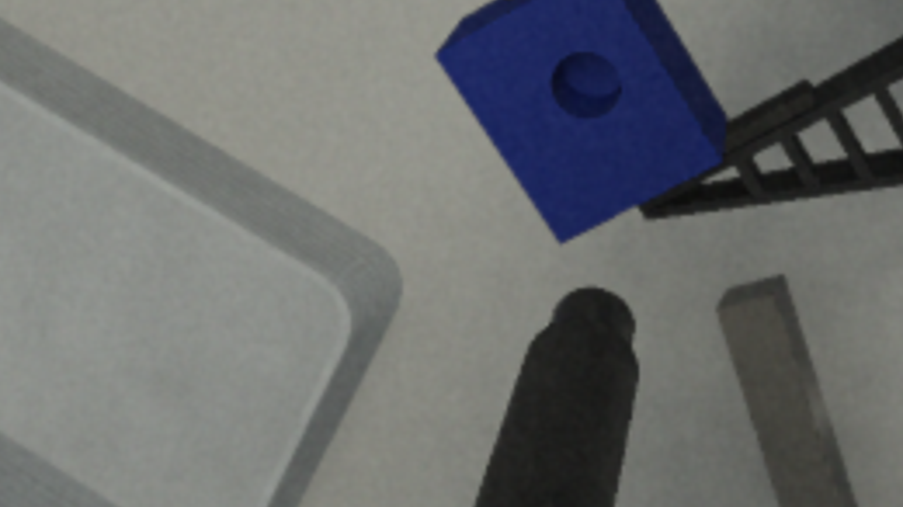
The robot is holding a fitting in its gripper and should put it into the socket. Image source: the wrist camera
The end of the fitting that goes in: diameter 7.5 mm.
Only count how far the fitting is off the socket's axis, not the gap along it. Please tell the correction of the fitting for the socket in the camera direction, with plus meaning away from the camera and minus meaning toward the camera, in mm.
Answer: -3.4 mm
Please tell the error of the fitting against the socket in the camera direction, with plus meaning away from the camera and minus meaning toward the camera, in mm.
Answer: +3.4 mm
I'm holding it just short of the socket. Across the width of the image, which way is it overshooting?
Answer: To the right.
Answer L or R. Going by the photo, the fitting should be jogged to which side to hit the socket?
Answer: L
